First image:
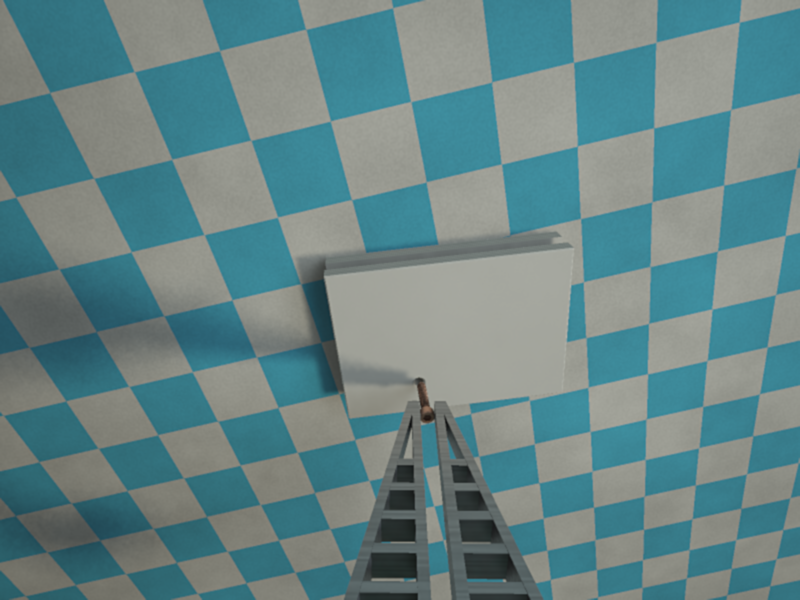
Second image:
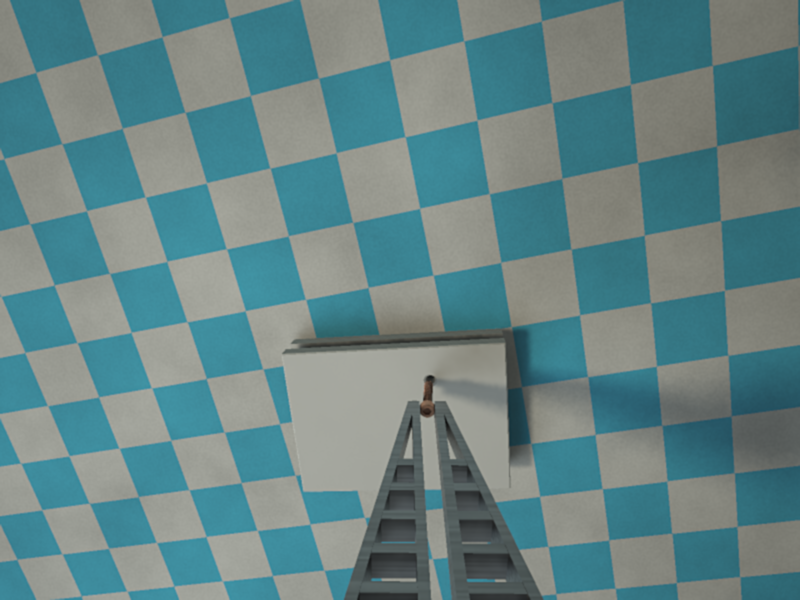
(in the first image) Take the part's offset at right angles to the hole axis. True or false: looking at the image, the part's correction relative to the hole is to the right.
False

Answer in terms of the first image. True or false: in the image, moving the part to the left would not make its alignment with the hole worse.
True

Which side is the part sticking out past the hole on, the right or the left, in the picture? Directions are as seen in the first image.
right

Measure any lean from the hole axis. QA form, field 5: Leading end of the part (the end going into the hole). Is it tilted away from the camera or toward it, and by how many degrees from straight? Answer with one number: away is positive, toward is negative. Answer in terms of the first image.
3°

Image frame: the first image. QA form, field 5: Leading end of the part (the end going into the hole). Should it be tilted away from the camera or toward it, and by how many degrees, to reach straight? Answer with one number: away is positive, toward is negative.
-3°
